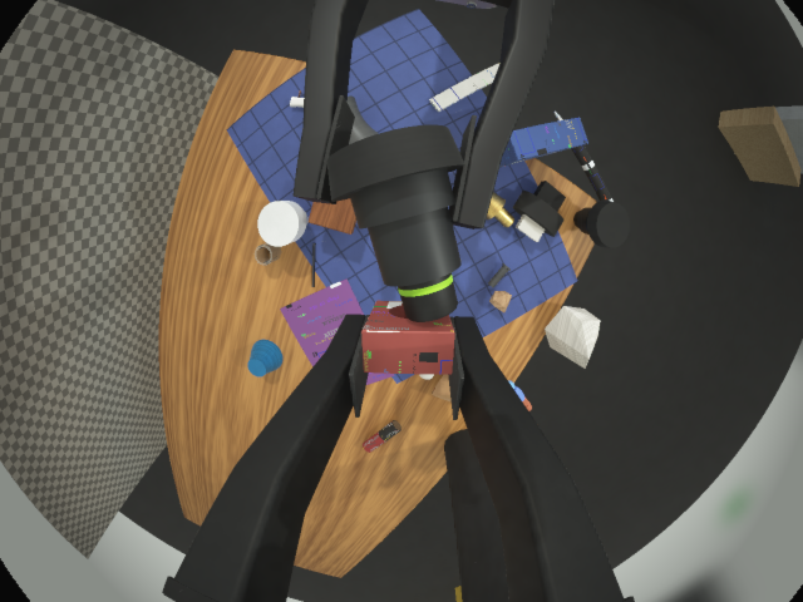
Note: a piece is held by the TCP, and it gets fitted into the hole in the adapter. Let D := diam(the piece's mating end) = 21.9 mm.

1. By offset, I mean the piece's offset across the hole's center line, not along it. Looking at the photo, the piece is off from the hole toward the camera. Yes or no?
Yes
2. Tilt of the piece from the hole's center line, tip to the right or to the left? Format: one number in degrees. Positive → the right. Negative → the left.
15
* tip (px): (432, 310)
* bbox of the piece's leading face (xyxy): [407, 300, 457, 322]
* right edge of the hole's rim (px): (437, 311)
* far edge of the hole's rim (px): (414, 304)
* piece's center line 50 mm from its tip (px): (399, 188)
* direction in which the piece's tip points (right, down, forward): [0.26, 0.91, 0.33]
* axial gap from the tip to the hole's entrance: 5.2 mm
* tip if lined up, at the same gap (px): (413, 300)
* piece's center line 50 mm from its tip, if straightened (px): (435, 185)
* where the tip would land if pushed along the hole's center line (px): (431, 322)
